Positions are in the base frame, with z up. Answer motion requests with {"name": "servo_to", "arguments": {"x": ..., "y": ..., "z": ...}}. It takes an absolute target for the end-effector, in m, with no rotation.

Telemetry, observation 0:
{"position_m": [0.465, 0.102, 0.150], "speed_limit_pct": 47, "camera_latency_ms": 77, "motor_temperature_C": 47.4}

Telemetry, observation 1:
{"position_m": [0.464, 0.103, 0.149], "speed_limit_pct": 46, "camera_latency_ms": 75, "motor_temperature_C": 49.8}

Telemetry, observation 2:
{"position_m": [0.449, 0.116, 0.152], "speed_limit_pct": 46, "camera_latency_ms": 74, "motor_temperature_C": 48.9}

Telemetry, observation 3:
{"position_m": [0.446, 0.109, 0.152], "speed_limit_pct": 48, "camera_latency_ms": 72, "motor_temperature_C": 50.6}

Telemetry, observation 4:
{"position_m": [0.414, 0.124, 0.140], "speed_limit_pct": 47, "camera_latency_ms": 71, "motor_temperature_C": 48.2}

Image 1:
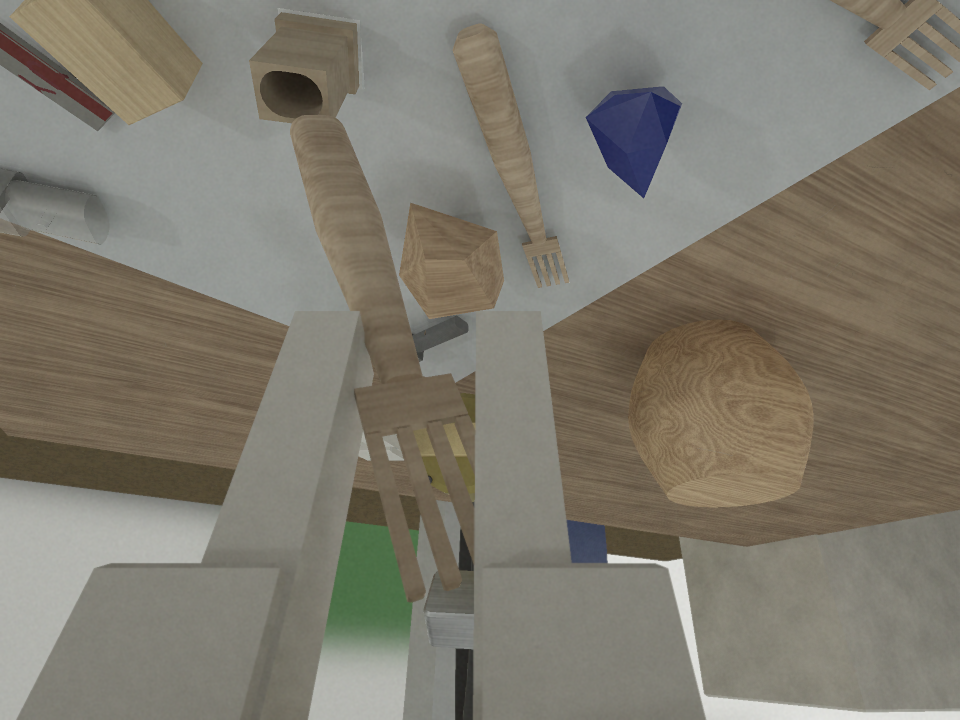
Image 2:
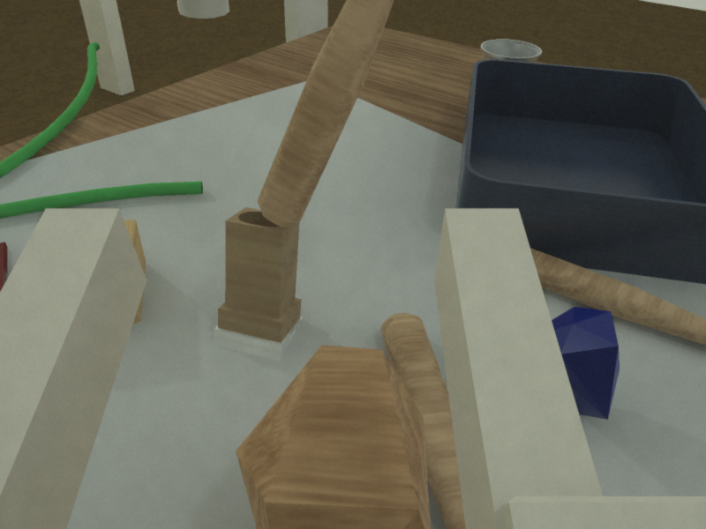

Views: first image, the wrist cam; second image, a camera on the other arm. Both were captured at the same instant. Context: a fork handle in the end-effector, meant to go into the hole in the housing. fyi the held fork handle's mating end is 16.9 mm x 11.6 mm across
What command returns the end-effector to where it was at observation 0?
{"name": "servo_to", "arguments": {"x": 0.465, "y": 0.102, "z": 0.150}}
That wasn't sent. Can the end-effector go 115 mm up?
{"name": "servo_to", "arguments": {"x": 0.414, "y": 0.124, "z": 0.255}}
